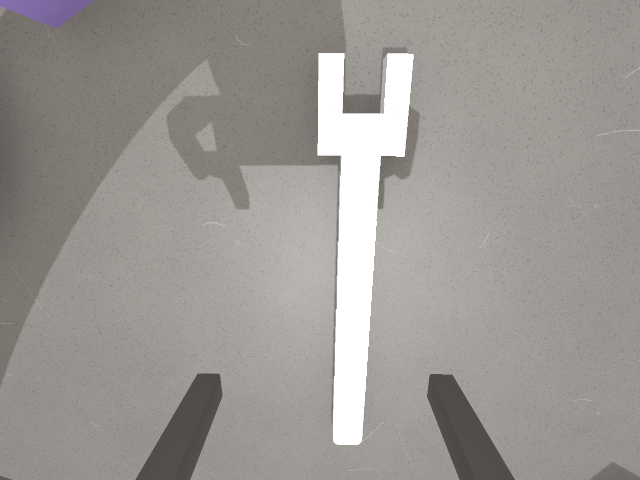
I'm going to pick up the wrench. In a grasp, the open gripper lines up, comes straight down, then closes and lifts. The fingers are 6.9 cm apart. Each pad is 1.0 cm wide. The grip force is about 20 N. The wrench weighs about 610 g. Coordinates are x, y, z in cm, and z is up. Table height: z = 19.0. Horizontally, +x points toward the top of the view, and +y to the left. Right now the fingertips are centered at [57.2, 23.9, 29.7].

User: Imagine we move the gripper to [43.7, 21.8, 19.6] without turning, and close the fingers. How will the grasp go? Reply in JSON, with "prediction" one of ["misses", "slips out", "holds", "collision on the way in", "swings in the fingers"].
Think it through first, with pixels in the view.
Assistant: Open fingertips: [305, 432] and [396, 432]
Their height above the table: 0.6 cm
Way in: clear.
The fingers overlap it by 0.7 cm from their tips.
Width at the pads: 2.1 cm
Once gripped, the pads press on it head-on.
Weight: about 610 g
Center of mass: [354, 266], 13.7 cm horizontally from the middle of where it's gripped
That's more twist than the pads can resist.
Answer: {"prediction": "swings in the fingers"}

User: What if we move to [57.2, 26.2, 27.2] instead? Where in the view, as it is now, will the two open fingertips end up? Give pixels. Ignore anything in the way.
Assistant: [182, 339] and [351, 340]

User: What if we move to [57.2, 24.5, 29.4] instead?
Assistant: [206, 379] and [407, 379]

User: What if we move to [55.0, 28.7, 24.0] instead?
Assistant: [165, 338] and [298, 338]

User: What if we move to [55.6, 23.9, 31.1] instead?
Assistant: [212, 459] and [436, 460]

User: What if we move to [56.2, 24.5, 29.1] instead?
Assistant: [212, 394] and [403, 395]

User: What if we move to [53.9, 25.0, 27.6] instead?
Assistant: [218, 410] and [379, 411]

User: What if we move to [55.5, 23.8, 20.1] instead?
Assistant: [270, 295] and [380, 295]
